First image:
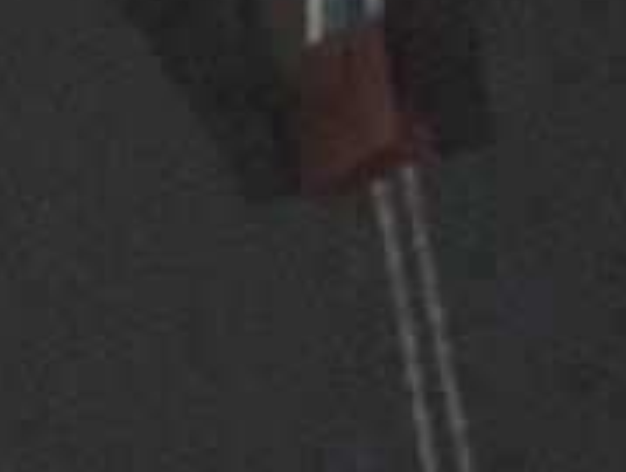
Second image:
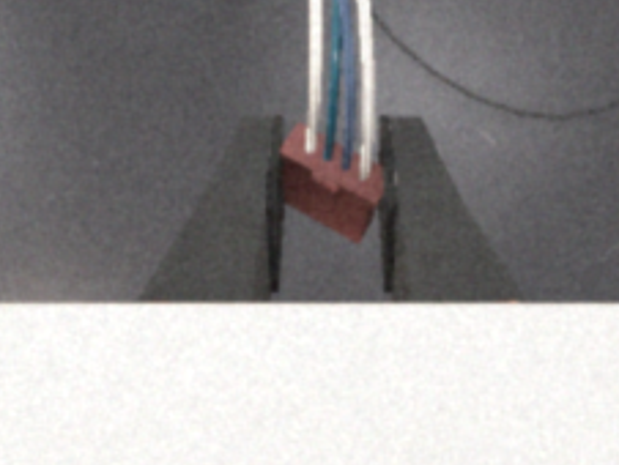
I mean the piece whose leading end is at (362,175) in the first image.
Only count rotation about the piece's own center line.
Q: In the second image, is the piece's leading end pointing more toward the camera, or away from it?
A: away

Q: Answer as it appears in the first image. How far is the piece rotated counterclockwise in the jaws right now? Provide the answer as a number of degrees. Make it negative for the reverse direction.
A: +29

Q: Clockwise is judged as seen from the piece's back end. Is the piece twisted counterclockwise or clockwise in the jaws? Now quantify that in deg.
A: clockwise, 29°

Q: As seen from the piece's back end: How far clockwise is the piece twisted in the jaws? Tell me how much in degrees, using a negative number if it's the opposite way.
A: +29
